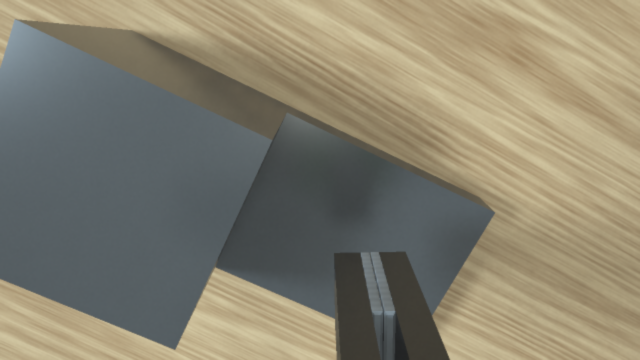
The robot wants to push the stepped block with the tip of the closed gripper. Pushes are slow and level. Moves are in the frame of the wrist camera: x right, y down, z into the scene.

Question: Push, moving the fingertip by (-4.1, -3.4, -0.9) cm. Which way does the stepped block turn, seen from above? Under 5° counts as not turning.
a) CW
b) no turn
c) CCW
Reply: c
